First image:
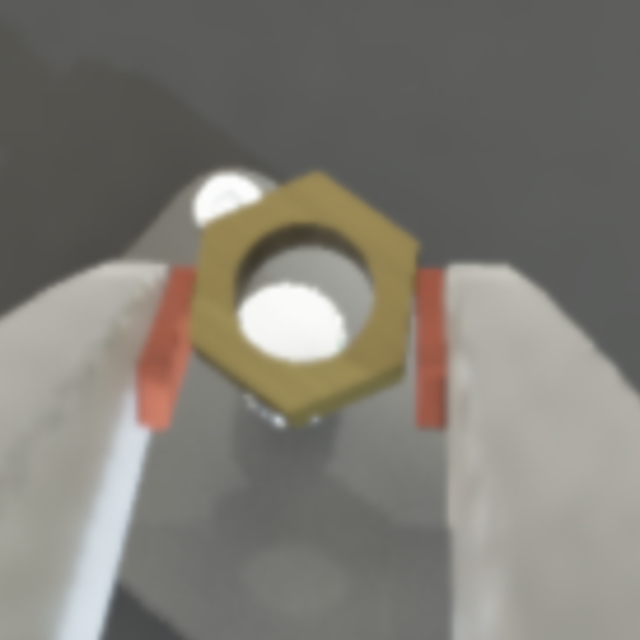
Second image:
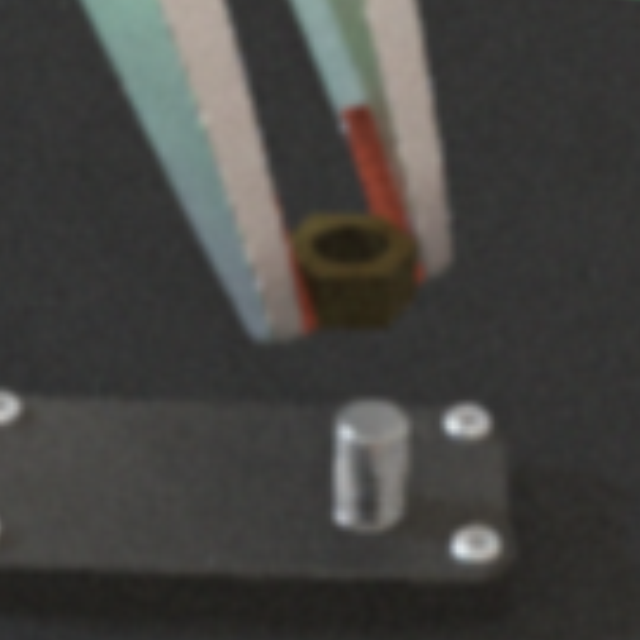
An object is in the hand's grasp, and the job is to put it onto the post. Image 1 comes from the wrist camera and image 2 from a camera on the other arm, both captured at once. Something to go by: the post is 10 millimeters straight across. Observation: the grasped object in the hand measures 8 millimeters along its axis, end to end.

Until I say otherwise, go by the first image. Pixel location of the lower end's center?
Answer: [308, 312]
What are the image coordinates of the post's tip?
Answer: [285, 336]
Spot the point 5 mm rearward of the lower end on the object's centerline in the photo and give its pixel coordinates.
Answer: [305, 300]
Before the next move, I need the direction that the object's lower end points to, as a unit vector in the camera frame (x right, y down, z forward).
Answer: [0.01, 0.22, 0.98]
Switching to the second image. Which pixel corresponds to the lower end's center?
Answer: [349, 299]
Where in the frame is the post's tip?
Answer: [372, 419]
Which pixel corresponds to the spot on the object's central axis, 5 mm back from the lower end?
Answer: [349, 267]
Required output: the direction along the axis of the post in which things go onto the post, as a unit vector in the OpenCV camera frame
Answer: [0.04, 0.84, 0.54]
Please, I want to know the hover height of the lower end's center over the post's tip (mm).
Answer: 19.7 mm
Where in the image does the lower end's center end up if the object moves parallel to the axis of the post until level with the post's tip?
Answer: [343, 416]
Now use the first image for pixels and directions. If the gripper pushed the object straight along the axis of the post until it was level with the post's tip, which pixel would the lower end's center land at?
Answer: [317, 369]
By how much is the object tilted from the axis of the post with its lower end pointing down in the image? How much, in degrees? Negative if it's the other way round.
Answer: -3
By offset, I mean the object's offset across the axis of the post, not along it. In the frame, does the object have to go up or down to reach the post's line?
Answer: It has to go up in the frame.
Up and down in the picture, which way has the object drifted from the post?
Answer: Down
